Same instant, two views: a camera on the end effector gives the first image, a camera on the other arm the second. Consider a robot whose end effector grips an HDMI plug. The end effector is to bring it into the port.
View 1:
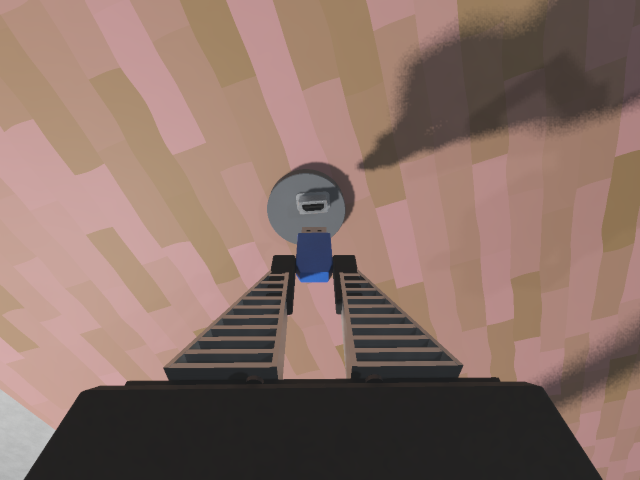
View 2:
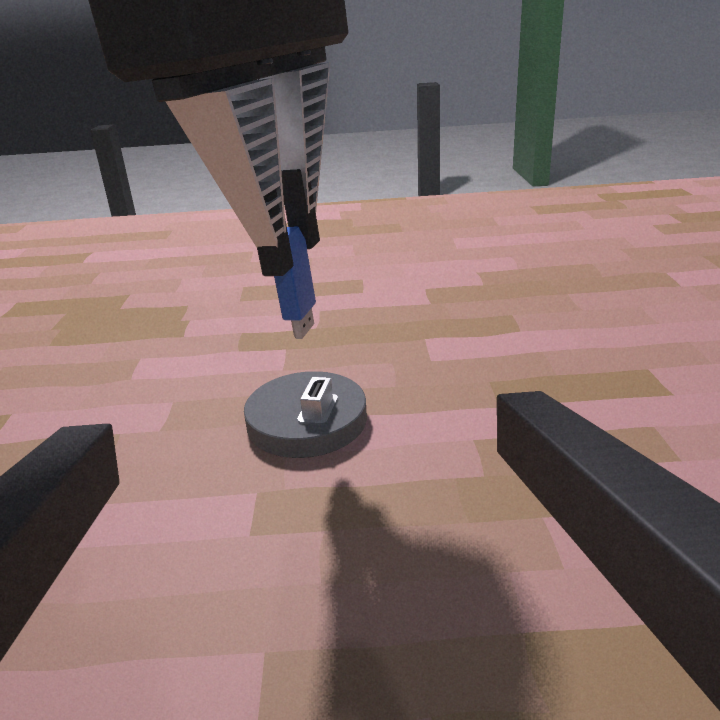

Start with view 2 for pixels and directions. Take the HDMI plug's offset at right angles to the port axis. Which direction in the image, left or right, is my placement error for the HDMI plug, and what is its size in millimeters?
Left, 2.6 mm
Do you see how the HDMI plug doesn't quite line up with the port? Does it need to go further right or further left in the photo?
It needs to go further right.
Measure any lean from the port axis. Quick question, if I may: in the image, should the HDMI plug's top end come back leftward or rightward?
It should come back 3.8° rightward.
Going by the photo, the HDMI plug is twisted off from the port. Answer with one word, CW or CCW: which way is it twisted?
CW
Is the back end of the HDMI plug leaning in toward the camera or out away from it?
away
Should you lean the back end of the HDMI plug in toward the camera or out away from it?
toward
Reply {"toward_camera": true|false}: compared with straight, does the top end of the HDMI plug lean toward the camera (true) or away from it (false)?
{"toward_camera": false}
